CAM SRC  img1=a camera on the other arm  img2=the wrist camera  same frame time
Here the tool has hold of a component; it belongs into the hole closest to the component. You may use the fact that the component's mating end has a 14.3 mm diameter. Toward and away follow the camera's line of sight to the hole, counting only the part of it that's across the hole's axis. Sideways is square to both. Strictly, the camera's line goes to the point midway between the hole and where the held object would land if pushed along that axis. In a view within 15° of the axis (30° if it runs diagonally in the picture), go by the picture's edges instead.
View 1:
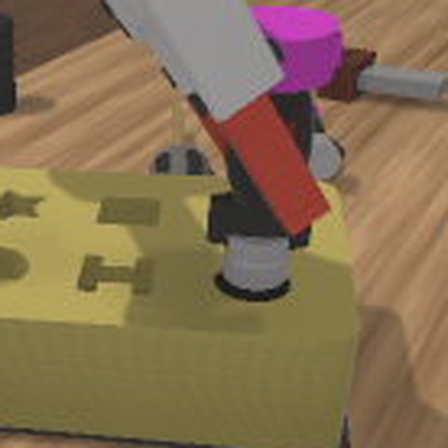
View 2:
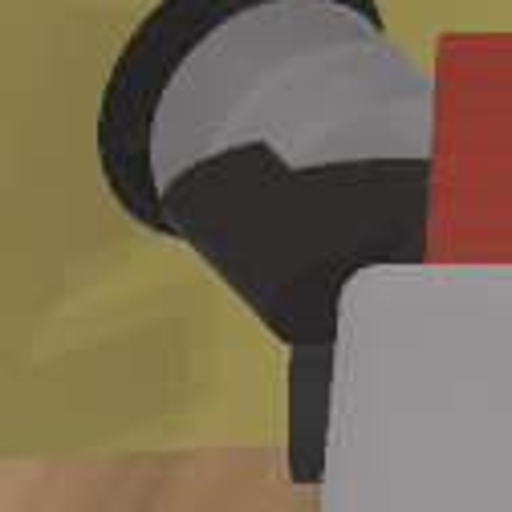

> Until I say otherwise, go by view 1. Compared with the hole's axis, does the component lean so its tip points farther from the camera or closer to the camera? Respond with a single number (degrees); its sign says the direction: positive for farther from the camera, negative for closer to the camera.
1
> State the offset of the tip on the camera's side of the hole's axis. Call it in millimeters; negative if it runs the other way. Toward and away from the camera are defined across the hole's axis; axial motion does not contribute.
-0.1
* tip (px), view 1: (254, 274)
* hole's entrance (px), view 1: (252, 282)
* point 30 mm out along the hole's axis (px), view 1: (265, 160)
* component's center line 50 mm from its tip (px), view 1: (276, 58)
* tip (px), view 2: (267, 115)
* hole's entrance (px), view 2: (245, 97)
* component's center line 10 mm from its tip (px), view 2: (365, 210)
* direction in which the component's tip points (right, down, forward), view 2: [-0.55, -0.53, 0.64]
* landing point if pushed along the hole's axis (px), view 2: (248, 96)
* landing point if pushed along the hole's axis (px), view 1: (253, 282)
